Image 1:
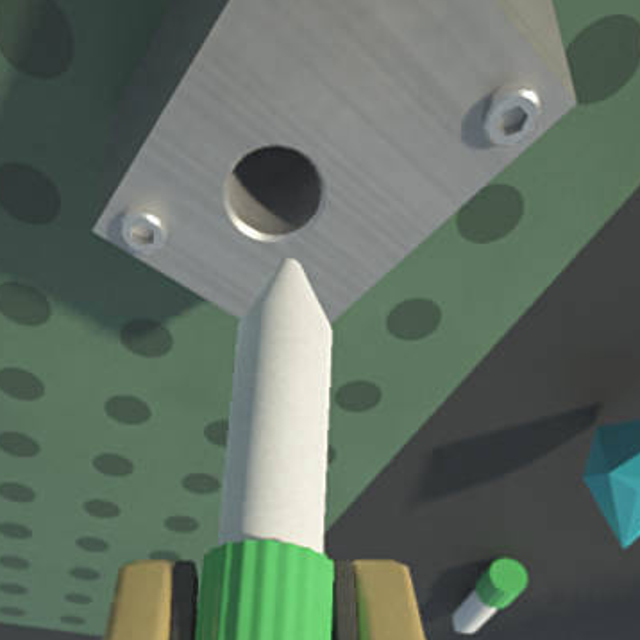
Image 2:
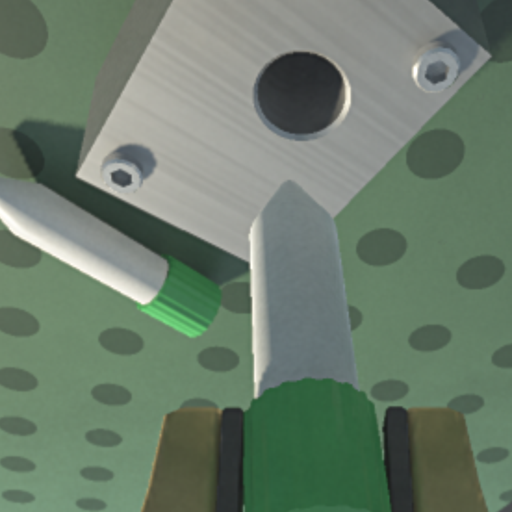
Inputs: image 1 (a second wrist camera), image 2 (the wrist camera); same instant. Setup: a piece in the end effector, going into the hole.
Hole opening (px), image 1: [274, 196]
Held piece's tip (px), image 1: [289, 267]
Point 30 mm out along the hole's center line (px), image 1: [270, 367]
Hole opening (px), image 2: [301, 98]
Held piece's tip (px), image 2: [289, 189]
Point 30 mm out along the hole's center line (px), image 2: [307, 247]
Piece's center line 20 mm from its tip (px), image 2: [298, 289]
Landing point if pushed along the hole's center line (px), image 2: [288, 114]
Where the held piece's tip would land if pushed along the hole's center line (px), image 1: [290, 179]
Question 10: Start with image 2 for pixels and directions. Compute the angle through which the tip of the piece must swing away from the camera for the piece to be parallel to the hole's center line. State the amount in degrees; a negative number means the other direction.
-5
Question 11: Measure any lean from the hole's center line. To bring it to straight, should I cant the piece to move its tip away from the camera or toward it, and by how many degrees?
Tip toward the camera, 5°
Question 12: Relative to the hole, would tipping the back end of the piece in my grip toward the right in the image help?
No
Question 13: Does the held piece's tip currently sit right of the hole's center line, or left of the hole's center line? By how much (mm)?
2 mm left
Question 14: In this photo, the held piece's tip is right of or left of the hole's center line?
Left
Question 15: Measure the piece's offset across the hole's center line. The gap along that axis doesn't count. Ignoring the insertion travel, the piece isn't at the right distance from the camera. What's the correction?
Bring it closer to the camera.
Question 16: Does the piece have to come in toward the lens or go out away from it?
in
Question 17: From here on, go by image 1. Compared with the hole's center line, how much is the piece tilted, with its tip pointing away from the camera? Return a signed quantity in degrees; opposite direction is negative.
-5
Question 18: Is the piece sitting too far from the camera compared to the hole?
No
